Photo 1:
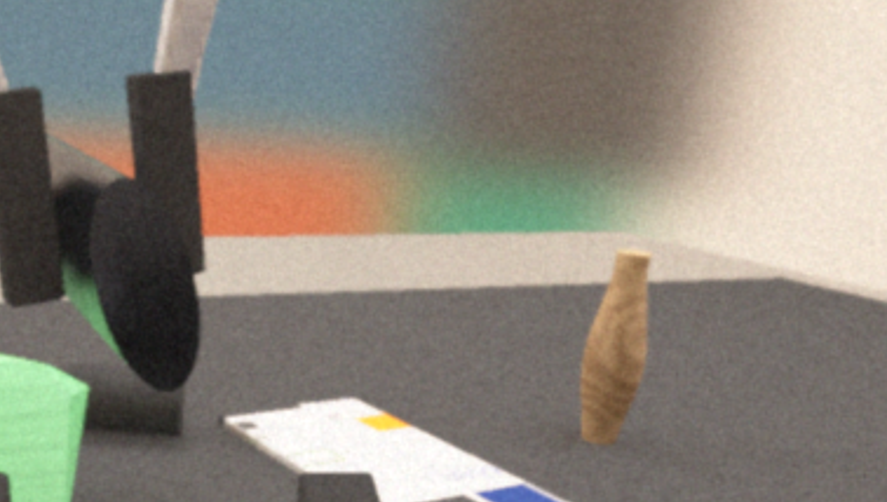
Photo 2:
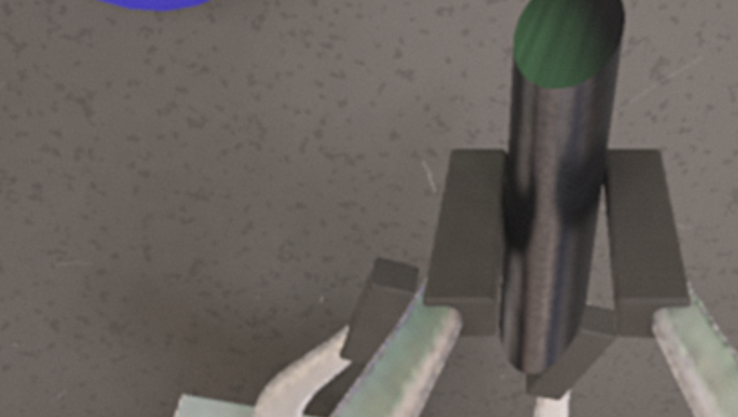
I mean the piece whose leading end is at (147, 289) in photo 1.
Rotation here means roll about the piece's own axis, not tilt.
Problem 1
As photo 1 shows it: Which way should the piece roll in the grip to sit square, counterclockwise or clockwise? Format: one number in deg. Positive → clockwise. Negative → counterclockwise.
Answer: 11
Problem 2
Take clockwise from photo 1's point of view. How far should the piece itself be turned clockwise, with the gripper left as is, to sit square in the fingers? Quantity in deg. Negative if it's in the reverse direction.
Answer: 11
